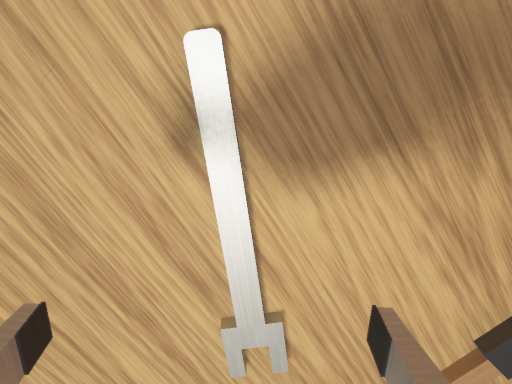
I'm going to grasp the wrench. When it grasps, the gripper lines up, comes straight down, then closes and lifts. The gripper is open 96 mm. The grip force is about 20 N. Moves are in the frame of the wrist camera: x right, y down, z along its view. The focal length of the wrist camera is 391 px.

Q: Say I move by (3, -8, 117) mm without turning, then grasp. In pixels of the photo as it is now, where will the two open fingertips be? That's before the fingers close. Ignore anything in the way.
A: (158, 241) and (317, 243)

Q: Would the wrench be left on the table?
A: No
